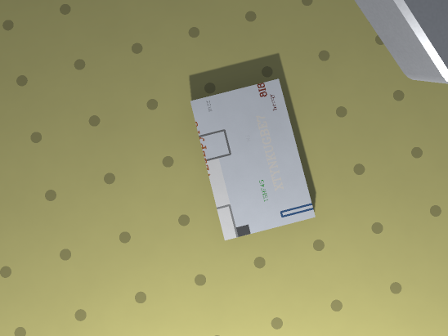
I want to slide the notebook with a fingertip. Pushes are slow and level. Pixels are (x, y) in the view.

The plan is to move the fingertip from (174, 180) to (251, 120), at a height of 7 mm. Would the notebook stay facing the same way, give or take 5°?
No.
